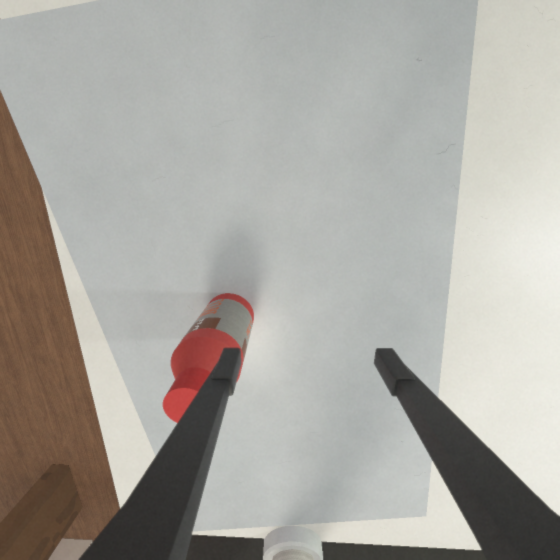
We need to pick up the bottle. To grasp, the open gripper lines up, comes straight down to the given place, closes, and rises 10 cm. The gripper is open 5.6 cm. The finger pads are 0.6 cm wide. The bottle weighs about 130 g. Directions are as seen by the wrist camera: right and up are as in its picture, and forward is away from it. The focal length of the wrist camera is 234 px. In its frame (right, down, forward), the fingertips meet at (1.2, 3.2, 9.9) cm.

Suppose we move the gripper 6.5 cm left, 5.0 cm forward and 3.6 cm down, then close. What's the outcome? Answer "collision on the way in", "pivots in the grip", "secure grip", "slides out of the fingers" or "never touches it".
secure grip

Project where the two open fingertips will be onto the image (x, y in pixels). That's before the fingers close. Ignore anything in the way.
(152, 386) and (239, 387)

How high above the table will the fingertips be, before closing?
9.9 cm

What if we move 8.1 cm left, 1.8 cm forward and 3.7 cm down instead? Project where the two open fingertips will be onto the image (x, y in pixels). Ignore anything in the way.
(85, 417) and (197, 418)

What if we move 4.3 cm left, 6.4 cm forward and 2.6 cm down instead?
(195, 362) and (275, 363)

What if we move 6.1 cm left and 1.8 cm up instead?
(96, 312) and (227, 312)

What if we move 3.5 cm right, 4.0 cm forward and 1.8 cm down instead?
(310, 364) and (405, 365)

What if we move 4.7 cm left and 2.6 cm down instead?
(131, 415) and (263, 416)

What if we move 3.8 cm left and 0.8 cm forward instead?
(162, 349) and (284, 349)

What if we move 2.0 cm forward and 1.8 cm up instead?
(247, 307) and (358, 307)
